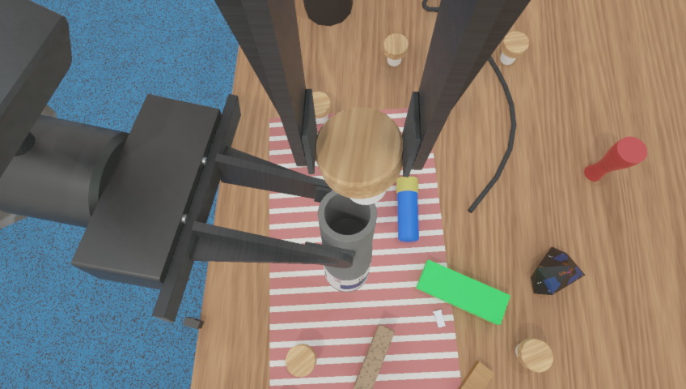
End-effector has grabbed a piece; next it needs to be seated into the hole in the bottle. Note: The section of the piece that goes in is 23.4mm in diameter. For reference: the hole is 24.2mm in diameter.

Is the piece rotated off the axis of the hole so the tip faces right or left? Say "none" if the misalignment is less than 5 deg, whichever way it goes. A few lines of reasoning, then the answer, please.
Tip at [366, 185]
30 mm back along its center line: [359, 154]
If it were straight, that would be at [369, 150]
The difference has a component of 9.6 px left
At about 2.61 px/mm, that's 9.6 / 2.61 = 3.7 mm
Its back end leans asin(3.7 / 30) = 7° that way, so its tip points right
=> right
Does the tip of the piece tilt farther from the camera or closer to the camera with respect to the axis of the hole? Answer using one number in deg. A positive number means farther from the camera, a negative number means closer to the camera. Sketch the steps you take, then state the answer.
If it were straight, the piece would be seen about 27° from end-on
It's seen about 23° from end-on
Its back end leans 27 - 23 = 4° closer to the camera, so its tip points farther from the camera
=> +4
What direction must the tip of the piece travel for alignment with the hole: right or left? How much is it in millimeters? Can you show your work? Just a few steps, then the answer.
Tip at [366, 185], hole at [347, 213]
Gap along the axis ≈ 30.3 mm
Pushed straight in, it lands at [363, 211]
Its miss has a component of 15.8 px right
Scale that way ≈ 1.93 px/mm
Offset = 15.8 / 1.93 = 8.2 mm
=> left, 8.2 mm
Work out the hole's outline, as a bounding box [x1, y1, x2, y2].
[324, 192, 370, 235]
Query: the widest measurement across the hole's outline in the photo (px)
46 px
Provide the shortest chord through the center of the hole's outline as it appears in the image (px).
43 px
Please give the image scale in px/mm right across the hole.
1.9
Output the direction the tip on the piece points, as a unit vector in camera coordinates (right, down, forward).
[0.13, 0.37, 0.92]
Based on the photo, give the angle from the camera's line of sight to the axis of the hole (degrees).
22 deg
